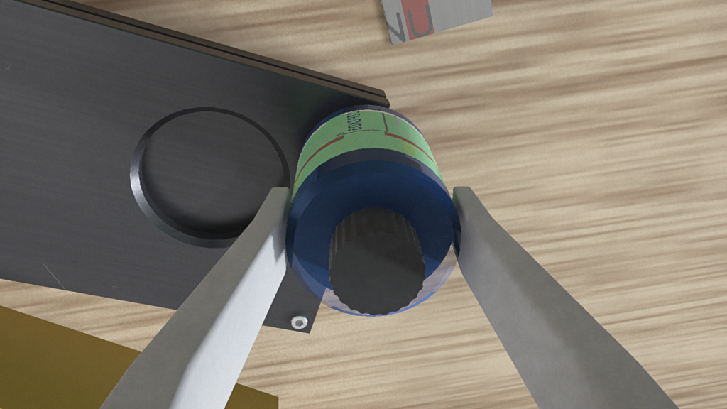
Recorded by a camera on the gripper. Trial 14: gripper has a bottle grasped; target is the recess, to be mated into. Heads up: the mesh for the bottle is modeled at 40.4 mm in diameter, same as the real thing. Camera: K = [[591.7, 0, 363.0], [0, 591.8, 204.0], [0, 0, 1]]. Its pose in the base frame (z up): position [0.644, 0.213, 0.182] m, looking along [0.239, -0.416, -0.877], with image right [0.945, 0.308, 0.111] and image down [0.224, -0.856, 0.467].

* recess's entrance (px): (211, 181)
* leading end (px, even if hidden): (365, 168)
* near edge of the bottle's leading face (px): (368, 109)
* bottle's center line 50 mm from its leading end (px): (374, 245)
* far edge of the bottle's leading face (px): (361, 221)
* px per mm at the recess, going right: 3.3
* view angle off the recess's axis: 27°
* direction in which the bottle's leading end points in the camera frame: [-0.04, -0.41, 0.91]
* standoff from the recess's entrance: 4.2 mm
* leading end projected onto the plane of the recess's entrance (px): (363, 162)
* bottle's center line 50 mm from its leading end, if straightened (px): (389, 257)
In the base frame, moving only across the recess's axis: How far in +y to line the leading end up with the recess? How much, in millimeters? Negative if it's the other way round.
-18.4
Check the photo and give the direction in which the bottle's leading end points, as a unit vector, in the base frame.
[0.09, -0.04, -1.00]
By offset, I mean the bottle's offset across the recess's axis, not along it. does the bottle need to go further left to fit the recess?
yes
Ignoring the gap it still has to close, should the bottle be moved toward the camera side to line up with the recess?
No
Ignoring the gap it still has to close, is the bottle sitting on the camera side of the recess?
Yes
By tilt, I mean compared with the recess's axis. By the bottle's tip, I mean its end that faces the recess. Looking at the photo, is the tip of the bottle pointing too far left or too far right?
It's pointing too far right.
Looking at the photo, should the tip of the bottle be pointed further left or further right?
It should be pointed further left.
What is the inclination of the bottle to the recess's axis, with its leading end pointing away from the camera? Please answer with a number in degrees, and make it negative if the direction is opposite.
4
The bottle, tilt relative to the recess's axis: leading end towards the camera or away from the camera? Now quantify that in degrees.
away, 4°
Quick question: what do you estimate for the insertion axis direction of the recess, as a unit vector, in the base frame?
[0.00, 0.00, -1.00]
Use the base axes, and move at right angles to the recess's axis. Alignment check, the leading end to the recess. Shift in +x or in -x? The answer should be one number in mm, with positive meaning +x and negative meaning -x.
-43.2
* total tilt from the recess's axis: 6°
